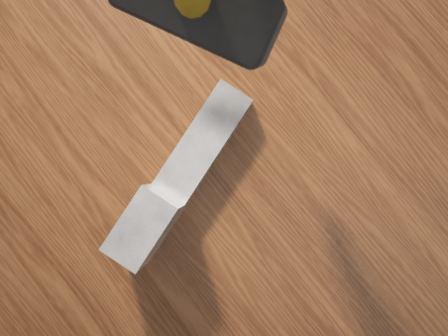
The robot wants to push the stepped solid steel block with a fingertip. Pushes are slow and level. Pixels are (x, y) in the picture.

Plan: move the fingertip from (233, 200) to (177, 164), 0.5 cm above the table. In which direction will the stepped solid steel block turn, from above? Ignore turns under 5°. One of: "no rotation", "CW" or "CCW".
CCW
